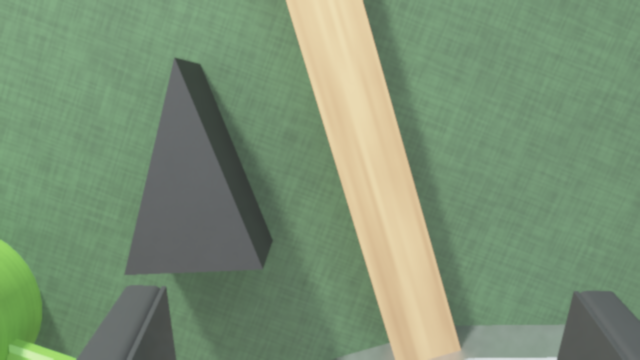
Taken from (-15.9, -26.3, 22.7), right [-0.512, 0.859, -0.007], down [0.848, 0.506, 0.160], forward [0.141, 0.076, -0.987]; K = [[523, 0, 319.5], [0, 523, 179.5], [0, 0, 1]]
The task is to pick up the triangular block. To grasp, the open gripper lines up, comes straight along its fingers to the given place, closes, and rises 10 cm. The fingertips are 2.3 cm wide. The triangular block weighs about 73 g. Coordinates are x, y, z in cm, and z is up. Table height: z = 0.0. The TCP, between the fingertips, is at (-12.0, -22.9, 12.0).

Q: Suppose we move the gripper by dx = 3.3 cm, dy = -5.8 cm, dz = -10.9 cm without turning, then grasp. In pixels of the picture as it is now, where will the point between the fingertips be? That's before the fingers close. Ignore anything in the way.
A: (189, 212)

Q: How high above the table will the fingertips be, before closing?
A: 1.1 cm

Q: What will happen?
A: It's held firmly, and lifts cleanly.
